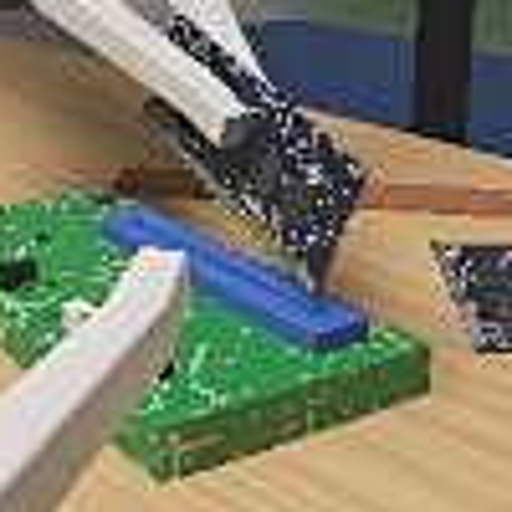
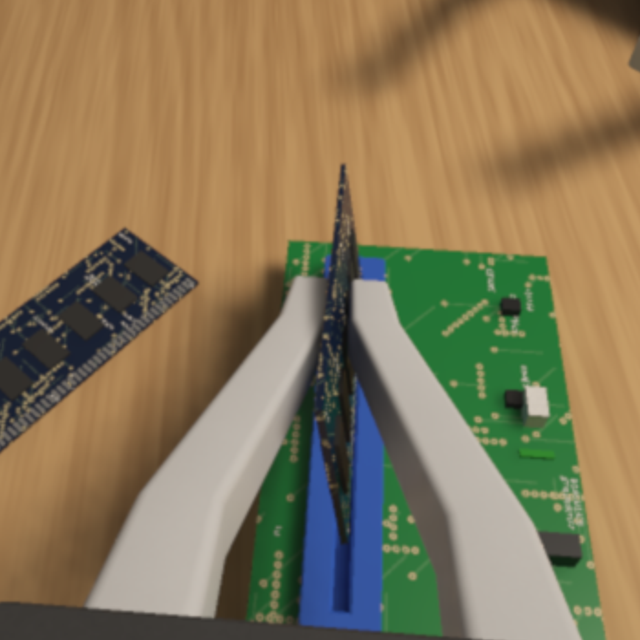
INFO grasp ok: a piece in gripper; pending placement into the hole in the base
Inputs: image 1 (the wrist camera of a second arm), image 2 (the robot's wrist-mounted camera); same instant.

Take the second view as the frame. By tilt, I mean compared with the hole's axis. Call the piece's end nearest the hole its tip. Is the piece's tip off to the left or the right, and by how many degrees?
The right, 12°
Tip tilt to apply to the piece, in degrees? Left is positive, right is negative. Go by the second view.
+12°
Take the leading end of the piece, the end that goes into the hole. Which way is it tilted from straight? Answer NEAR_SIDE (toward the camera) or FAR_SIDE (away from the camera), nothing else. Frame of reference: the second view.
NEAR_SIDE
